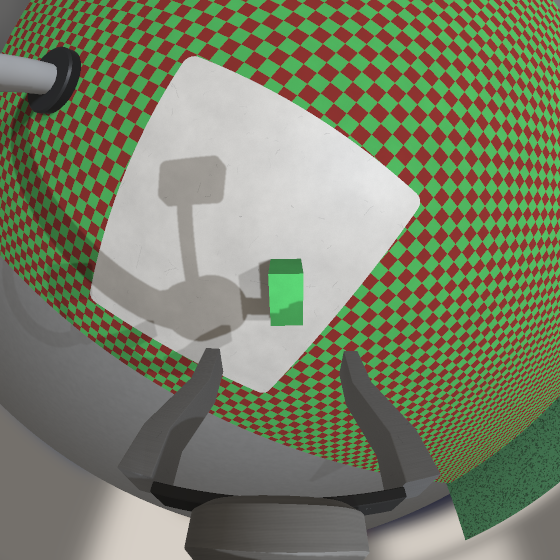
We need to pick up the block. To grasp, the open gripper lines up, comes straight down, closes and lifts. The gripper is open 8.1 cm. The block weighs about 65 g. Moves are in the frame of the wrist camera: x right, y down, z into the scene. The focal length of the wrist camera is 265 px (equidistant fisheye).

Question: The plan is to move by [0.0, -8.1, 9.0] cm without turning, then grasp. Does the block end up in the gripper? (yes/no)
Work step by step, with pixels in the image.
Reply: Open fingertips: [240, 253] and [321, 255]
Their height above the table: 1.3 cm
Way in: clear.
The fingers overlap it by 2.8 cm from their tips.
They only catch its edge, so the first finger pushes it aside.
Answer: no
